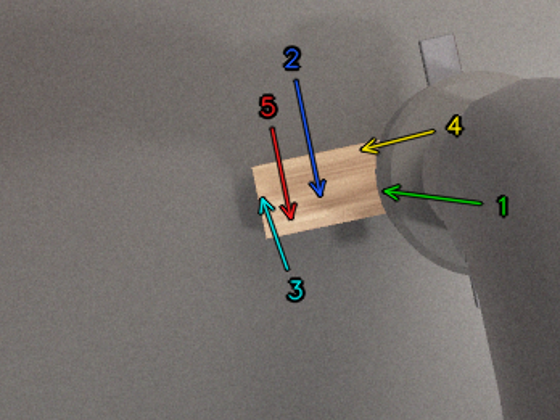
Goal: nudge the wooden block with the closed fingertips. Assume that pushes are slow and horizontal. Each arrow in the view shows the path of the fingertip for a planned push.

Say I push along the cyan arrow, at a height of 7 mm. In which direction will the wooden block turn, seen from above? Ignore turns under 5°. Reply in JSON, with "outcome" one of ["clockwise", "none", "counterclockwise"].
{"outcome": "clockwise"}

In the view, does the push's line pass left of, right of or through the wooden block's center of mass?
Left of it

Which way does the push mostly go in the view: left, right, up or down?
up

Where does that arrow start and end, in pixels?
From (287, 269) to (262, 199)
